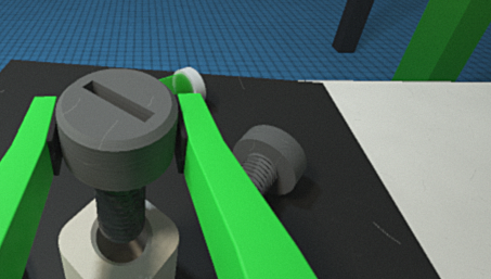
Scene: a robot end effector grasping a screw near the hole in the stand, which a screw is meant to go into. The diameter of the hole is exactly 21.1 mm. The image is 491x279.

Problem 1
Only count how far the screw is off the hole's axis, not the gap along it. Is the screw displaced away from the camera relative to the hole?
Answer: Yes

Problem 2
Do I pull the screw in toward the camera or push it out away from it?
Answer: Pull it in toward the camera, 4.4 mm.

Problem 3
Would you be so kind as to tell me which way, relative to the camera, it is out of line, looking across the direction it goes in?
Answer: Away from the camera
